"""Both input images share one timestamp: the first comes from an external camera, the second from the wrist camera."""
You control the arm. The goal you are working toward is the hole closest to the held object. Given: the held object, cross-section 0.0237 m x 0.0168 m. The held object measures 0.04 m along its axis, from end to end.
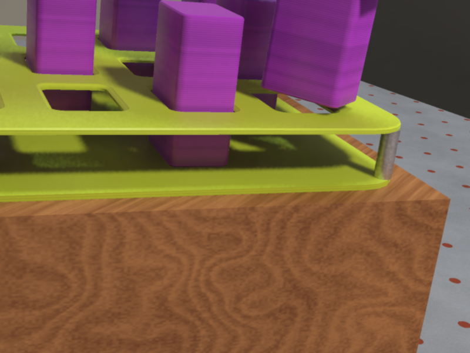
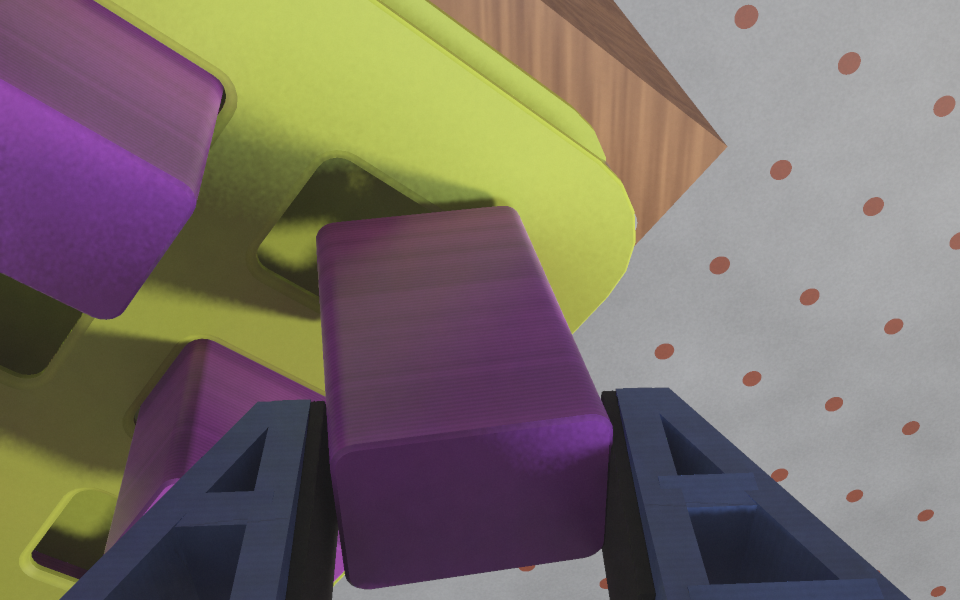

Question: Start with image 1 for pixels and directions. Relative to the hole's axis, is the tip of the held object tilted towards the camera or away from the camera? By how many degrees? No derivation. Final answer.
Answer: 0 degrees
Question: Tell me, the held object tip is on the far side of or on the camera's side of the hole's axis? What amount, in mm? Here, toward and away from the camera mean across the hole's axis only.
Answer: camera's side, 2.7 mm
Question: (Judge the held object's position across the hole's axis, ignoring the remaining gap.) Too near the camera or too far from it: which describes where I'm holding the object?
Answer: Too near the camera.
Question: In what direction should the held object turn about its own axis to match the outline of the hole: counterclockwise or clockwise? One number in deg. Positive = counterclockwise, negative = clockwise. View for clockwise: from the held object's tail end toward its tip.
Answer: -40
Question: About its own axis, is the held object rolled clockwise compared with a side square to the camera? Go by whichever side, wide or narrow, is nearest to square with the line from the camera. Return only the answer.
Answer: yes
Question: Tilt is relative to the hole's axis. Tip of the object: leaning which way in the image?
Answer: Left
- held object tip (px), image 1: (308, 94)
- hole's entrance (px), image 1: (291, 99)
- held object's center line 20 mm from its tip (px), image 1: (322, 23)
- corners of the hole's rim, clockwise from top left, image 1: (246, 88), (300, 89), (338, 112), (280, 111)
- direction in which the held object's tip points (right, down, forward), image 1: [-0.16, 0.93, 0.33]
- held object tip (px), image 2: (422, 275)
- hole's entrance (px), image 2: (376, 261)
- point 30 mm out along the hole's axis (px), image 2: (388, 422)
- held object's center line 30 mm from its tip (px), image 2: (459, 435)
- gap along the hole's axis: 2.9 mm
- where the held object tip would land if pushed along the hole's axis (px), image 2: (420, 262)
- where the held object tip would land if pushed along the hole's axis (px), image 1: (306, 104)
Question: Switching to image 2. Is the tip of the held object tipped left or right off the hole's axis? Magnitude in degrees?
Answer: left, 3 degrees
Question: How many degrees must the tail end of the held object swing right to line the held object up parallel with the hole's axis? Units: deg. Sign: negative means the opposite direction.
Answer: -3
